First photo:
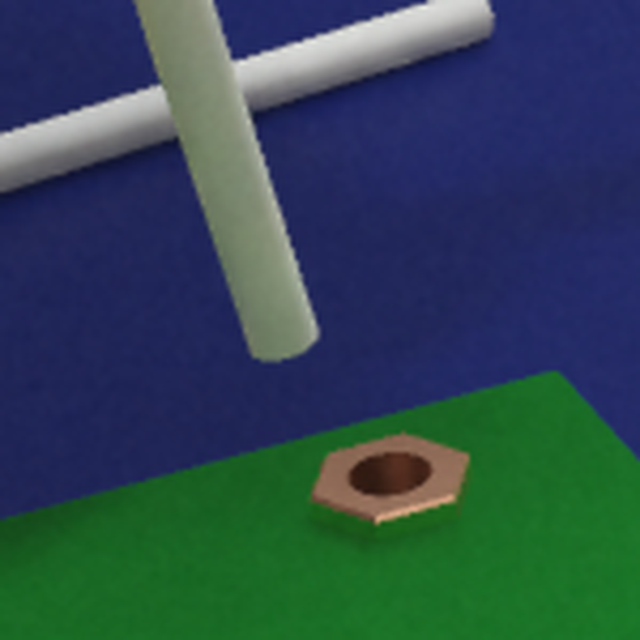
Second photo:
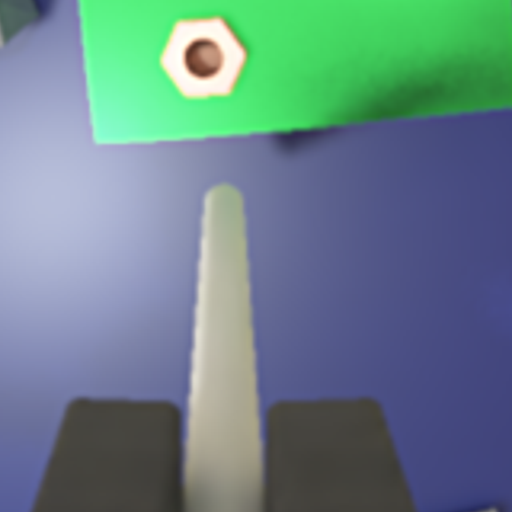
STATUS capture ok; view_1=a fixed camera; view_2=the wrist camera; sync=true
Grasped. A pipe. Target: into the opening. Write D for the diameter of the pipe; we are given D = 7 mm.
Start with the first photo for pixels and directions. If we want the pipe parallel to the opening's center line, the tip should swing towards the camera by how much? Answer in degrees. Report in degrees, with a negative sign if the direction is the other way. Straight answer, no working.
1.5
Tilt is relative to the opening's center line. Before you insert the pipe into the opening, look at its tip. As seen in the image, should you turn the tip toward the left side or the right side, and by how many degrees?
The left side, 9.3 degrees
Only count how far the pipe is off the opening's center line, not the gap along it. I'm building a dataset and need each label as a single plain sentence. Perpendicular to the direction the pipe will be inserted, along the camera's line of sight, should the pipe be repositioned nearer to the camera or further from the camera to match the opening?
It should be repositioned nearer to the camera.
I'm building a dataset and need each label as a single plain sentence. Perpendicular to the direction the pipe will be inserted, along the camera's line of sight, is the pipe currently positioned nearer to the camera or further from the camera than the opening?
It is positioned further from the camera.
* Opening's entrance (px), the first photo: (389,474)
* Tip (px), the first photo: (284,341)
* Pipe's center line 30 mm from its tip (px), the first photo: (200,83)
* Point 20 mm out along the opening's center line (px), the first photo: (368,287)
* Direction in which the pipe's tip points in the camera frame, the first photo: [0.20, 0.85, 0.48]
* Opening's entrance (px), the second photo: (203,58)
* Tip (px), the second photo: (224,202)
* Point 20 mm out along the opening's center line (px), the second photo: (180,74)
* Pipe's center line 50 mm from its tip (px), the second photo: (224,307)
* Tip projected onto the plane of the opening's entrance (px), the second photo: (225,199)
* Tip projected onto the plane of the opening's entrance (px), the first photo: (286,357)
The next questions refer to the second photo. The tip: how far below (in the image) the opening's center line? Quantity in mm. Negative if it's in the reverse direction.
26.8
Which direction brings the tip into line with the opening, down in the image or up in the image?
Up
